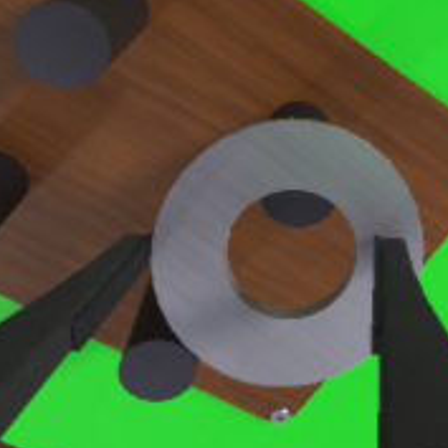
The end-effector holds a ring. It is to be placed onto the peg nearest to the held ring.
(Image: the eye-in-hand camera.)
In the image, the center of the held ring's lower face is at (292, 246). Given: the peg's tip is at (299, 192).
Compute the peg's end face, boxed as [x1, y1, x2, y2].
[259, 155, 339, 227]
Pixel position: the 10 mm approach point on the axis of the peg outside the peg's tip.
(300, 212)
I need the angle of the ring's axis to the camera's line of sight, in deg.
16 degrees
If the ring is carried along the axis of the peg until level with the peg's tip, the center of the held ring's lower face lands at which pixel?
(292, 195)
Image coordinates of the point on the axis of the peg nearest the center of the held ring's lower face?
(300, 242)
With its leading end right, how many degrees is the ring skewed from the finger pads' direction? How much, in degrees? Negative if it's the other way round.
-7
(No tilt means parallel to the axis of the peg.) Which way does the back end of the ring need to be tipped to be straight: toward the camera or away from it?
The back end needs to be tipped away from the camera.
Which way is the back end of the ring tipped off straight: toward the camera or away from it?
The back end is tipped toward the camera.
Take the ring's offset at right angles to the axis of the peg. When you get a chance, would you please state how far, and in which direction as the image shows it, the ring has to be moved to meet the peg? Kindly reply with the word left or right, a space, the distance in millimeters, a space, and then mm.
right 1.8 mm
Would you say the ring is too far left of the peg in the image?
Yes
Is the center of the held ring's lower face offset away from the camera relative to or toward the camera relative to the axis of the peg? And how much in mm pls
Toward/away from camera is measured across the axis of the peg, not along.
Away, 0.9 mm
